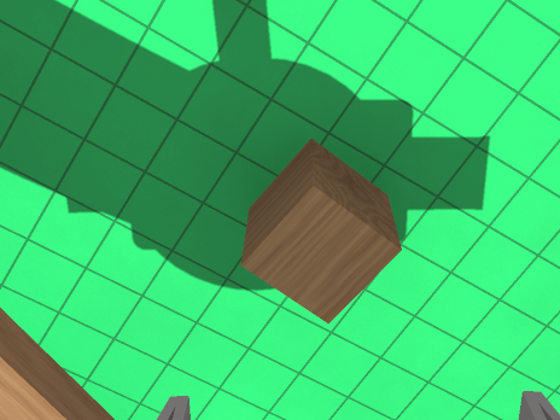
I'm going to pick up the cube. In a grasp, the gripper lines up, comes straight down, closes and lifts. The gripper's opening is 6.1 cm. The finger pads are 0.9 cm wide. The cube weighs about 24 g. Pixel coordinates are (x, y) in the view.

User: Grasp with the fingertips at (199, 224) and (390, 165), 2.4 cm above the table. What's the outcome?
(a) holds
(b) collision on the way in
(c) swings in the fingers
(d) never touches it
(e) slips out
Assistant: e
